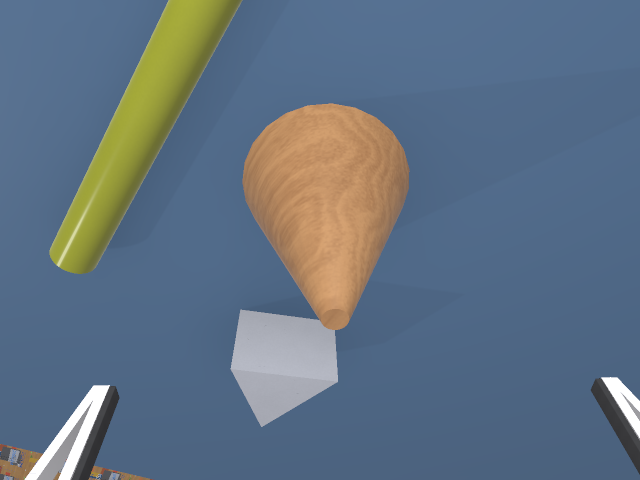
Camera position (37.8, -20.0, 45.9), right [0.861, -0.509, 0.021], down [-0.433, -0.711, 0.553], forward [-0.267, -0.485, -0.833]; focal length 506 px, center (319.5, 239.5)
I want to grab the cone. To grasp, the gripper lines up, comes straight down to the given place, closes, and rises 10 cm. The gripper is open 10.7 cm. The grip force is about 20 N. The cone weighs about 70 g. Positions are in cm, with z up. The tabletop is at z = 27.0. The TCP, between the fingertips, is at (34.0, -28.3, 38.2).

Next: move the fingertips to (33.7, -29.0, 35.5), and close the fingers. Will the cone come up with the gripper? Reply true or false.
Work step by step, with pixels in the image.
Open fingertips: (158, 332) and (541, 327)
Their height above the table: 8.5 cm
Way in: clear.
Between the pads: nothing. They close 0.3 cm short of it.
Answer: false
